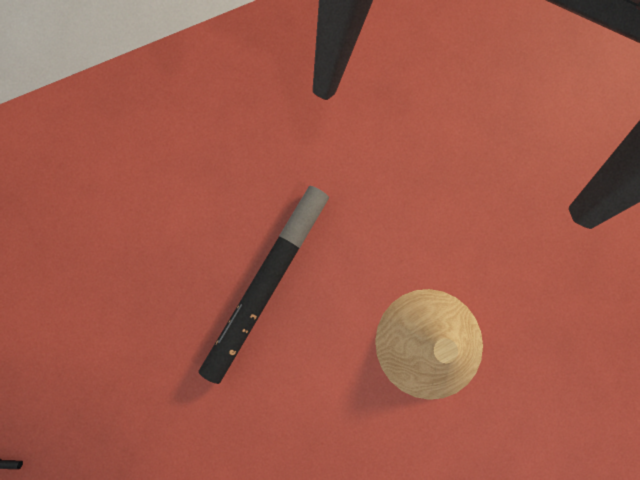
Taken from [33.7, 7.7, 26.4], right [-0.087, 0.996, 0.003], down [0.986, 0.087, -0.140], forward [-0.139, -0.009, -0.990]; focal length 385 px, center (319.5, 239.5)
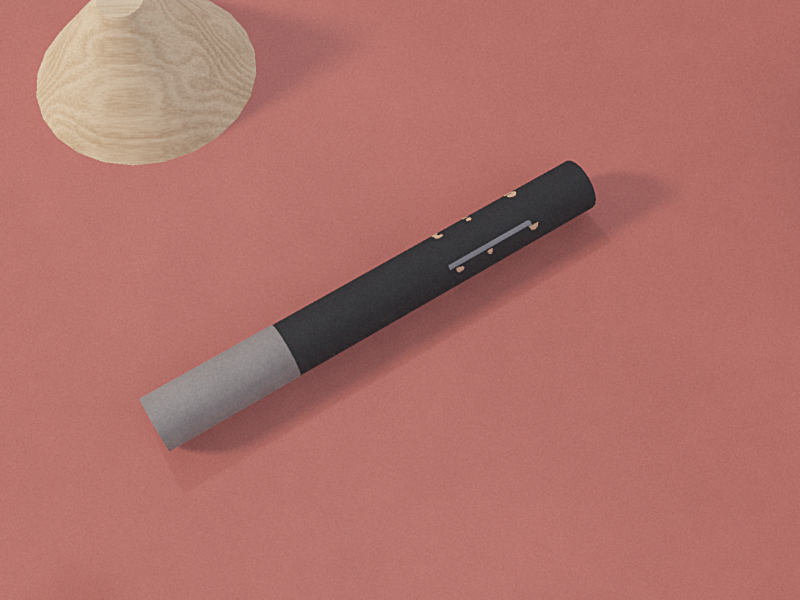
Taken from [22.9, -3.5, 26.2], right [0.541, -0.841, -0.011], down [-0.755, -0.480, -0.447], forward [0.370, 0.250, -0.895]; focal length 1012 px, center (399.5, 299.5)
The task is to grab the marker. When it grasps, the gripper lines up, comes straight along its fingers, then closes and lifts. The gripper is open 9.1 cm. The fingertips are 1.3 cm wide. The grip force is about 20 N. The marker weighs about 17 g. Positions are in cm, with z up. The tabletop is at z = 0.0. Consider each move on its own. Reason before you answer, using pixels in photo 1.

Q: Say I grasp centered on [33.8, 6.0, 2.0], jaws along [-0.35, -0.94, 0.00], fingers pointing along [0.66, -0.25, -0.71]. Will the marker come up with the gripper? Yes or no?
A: Open fingertips: [226, 261] and [356, 323]
Their height above the table: 2.0 cm
Way in: clear.
The fingers overlap it by 0.1 cm from their tips.
They only catch its edge, so the first finger pushes it aside.
Answer: No

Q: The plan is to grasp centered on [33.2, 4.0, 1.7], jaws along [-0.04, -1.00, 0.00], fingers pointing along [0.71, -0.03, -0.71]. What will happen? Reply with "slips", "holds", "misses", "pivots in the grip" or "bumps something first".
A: Open fingertips: [190, 271] and [332, 290]
Their height above the table: 1.7 cm
Way in: clear.
The fingers overlap it by 0.5 cm from their tips.
They meet a corner or a slope.
That's too steep for friction to hold.
Answer: slips

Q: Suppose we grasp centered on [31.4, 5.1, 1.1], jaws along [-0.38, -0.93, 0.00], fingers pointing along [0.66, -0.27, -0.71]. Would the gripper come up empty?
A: Open fingertips: [222, 223] and [344, 286]
Their height above the table: 1.1 cm
Way in: clear.
The fingers overlap it by 1.4 cm from their tips.
Width at the pads: 1.5 cm
Once gripped, the pads press on it about 5° from head-on.
Weight: about 17 g
Center of mass: [266, 280]
The pads can hold that.
Answer: No.

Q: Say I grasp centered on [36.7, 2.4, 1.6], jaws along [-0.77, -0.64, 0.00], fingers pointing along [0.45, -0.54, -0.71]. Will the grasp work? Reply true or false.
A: Open fingertips: [192, 273] and [271, 395]
Their height above the table: 1.6 cm
Way in: clear.
The fingers overlap it by 0.7 cm from their tips.
They meet a corner or a slope.
That's too steep for friction to hold.
Answer: false
